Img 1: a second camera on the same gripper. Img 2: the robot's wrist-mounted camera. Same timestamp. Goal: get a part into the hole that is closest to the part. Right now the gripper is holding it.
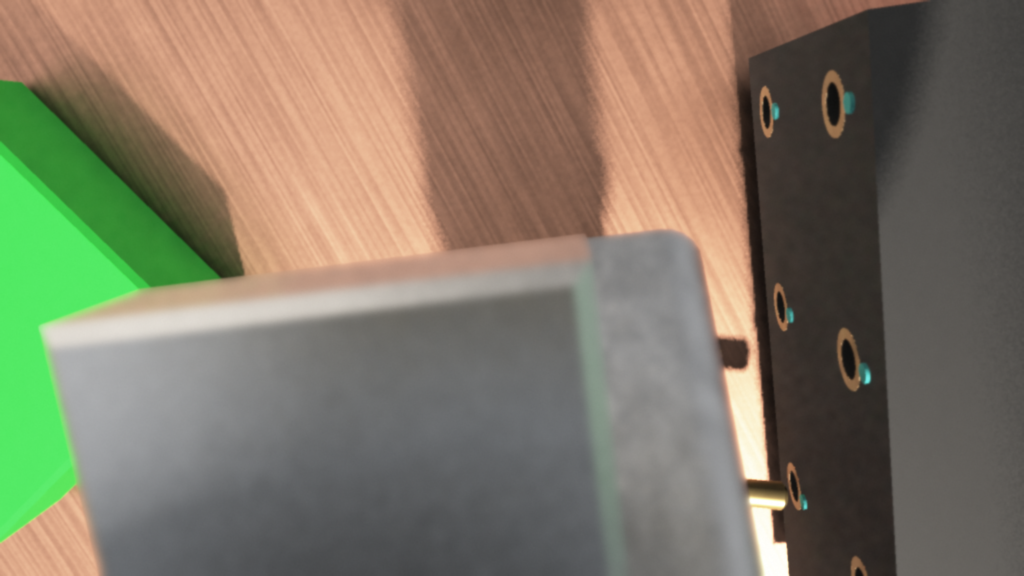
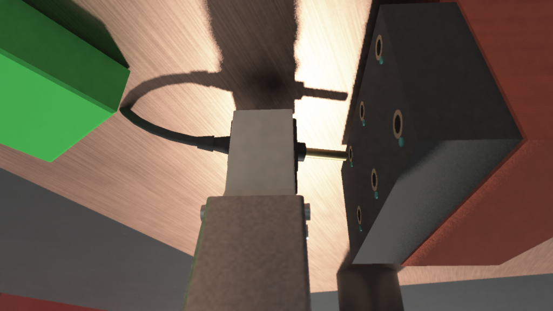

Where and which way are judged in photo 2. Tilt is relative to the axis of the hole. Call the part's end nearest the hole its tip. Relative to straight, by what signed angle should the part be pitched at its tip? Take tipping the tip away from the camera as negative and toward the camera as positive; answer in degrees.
+10°
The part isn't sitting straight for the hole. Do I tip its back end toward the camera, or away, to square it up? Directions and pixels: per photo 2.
Away
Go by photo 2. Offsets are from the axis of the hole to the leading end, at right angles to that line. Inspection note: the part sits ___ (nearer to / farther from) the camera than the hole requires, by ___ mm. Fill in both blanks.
Farther from, 1 mm
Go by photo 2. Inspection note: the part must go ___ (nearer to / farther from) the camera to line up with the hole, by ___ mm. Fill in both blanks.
Nearer to, 1 mm
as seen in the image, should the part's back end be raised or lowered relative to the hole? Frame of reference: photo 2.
it should be lowered.
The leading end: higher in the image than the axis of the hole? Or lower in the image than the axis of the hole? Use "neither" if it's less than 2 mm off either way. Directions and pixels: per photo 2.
neither
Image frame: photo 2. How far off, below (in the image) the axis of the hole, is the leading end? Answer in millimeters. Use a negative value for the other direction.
1
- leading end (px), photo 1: [785, 496]
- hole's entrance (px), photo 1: [794, 486]
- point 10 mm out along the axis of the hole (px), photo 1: [724, 492]
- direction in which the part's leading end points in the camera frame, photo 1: [1.00, 0.09, -0.04]
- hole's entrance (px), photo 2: [350, 153]
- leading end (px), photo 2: [346, 156]
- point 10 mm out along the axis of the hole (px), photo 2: [325, 154]
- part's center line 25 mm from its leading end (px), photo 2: [286, 150]
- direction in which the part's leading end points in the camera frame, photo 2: [0.99, 0.09, 0.14]
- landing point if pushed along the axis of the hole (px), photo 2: [350, 156]
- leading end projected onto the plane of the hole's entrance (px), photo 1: [795, 495]
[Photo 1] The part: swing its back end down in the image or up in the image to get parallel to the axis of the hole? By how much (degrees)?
11° down
